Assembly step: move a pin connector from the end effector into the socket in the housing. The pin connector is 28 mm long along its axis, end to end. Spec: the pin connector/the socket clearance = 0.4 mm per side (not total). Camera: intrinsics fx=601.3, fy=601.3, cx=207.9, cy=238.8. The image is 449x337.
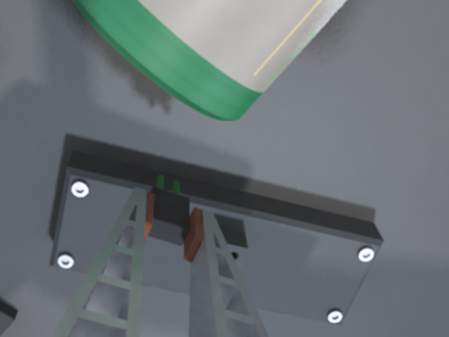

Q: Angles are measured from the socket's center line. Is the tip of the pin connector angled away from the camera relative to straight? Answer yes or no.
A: no
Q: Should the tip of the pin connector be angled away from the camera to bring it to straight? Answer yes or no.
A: yes
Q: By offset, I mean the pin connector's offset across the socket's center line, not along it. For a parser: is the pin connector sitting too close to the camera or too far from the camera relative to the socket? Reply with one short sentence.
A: It is too close to the camera.
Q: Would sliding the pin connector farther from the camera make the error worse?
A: No
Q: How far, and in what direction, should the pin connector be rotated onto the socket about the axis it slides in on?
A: 6.2 degrees counterclockwise
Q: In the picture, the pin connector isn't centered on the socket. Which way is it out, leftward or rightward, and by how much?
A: Leftward, 16.9 mm
